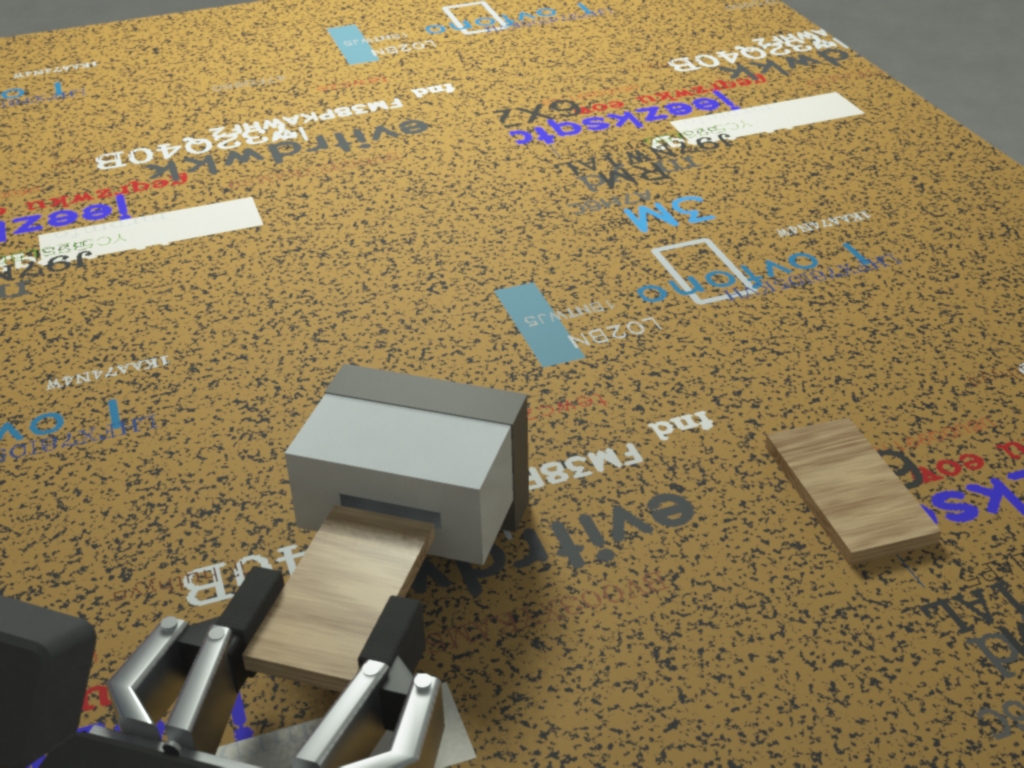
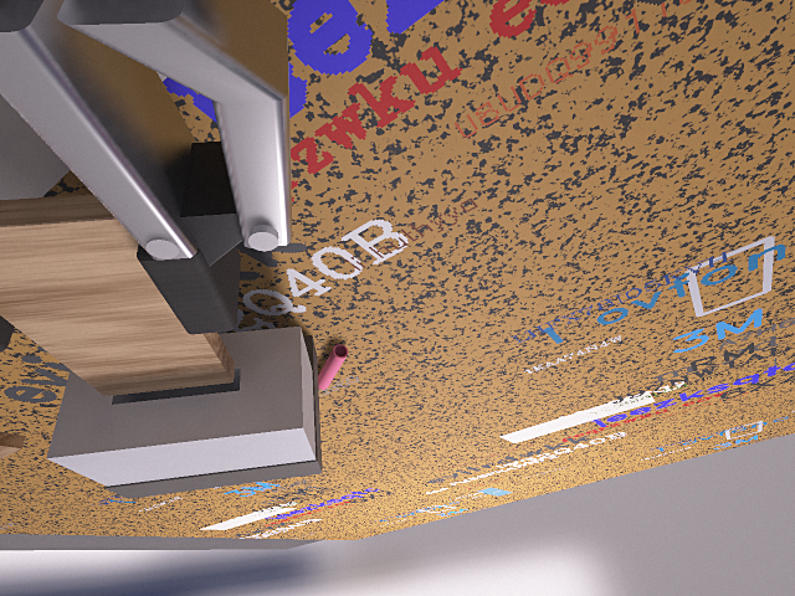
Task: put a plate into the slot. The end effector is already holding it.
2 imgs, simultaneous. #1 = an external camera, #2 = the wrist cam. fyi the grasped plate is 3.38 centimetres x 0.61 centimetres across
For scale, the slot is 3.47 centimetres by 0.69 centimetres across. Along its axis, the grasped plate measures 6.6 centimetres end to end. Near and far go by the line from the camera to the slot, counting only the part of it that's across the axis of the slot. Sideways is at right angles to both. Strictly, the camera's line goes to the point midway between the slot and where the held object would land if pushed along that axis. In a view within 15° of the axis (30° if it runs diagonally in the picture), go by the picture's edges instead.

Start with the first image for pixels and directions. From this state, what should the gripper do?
It's lined up and straight, so guide it straight in.
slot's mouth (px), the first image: (390, 511)
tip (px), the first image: (384, 520)
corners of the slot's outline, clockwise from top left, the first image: (339, 493), (440, 512), (441, 529), (341, 509)
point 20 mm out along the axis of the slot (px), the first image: (366, 553)
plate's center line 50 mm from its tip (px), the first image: (321, 633)
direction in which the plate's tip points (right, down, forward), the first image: [0.29, -0.57, 0.77]
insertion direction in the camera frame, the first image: [0.29, -0.58, 0.76]
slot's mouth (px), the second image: (177, 386)
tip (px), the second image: (171, 379)
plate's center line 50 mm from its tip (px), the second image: (75, 271)
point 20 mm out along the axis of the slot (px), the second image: (149, 354)
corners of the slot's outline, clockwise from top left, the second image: (116, 381), (240, 368), (239, 390), (111, 404)
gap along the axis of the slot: 0.48 cm
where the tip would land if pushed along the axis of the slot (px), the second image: (177, 386)
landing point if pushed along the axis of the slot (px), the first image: (390, 511)
